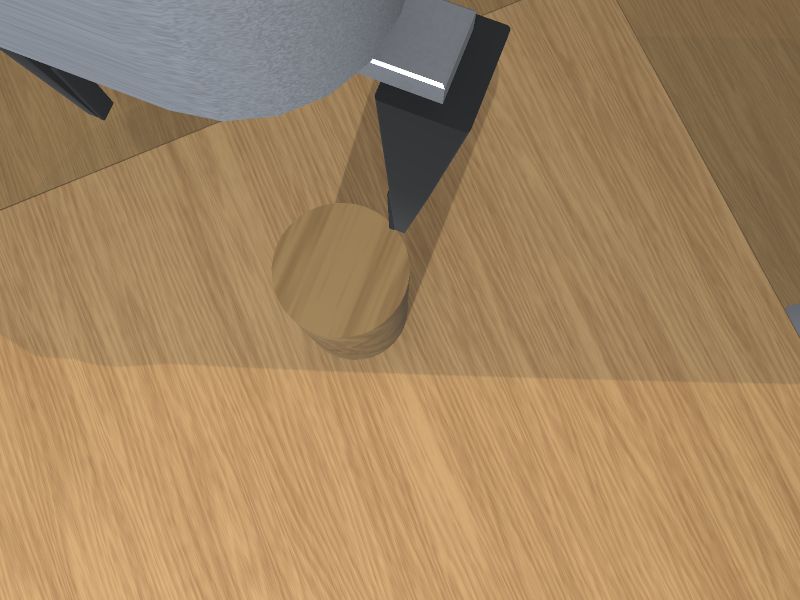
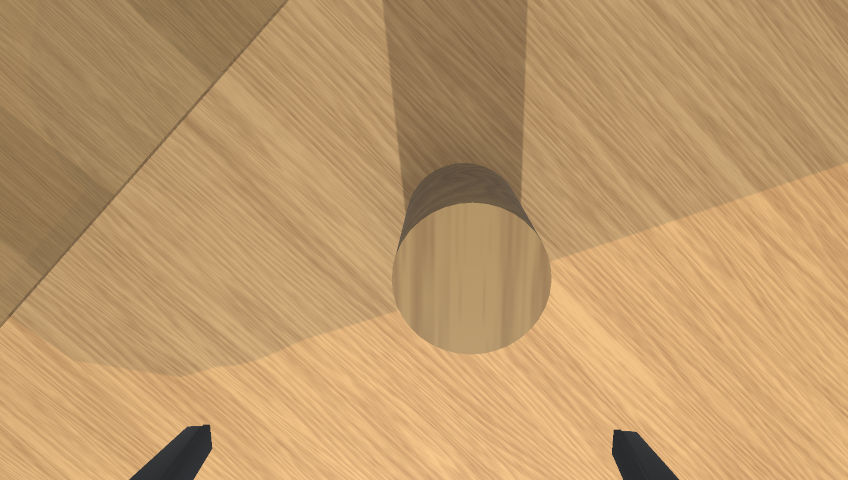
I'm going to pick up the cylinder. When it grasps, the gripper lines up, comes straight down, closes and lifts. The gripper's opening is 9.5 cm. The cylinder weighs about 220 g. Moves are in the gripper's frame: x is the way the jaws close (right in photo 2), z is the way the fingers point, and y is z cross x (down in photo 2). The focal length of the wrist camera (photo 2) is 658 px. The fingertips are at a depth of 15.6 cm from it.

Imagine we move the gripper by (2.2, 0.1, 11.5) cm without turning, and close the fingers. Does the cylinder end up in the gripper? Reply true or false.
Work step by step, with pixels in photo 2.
Open fingertips: (361, 285) and (596, 286)
Their height above the table: 11.3 cm
Way in: clear.
Between the pads: nothing. They close 0.2 cm short of it.
Answer: false

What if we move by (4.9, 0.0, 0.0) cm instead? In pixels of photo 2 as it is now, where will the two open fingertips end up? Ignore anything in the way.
(415, 438) and (823, 443)
